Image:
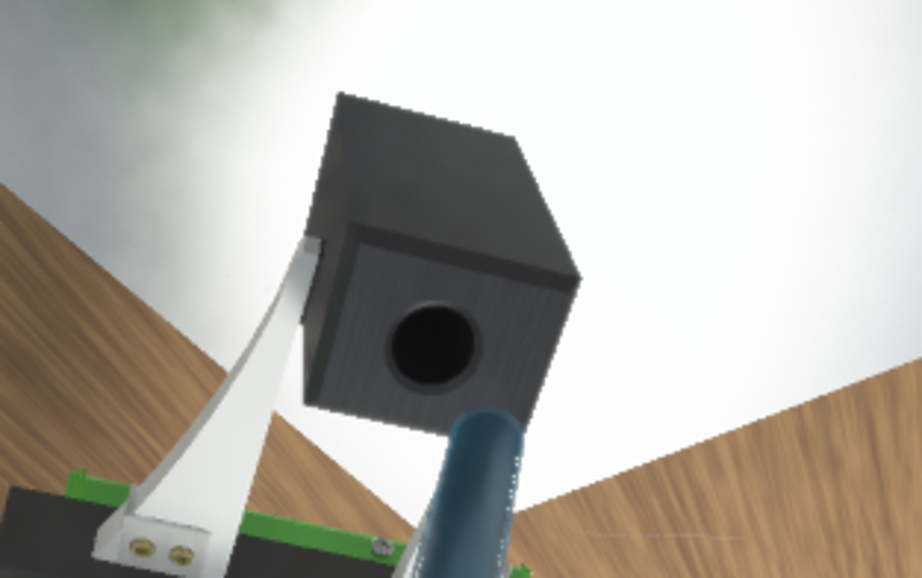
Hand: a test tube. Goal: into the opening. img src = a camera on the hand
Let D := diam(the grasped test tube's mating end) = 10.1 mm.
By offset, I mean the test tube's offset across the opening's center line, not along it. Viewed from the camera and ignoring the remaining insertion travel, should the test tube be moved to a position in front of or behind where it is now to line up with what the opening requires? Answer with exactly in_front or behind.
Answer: in_front
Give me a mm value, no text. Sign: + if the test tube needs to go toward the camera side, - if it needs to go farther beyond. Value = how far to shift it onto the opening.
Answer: 6.6
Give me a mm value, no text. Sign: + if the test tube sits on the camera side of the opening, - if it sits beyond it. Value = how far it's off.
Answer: -6.6
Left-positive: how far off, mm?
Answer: -4.5 mm
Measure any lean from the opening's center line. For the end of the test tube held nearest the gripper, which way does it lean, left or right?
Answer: left
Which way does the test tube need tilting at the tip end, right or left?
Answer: Left
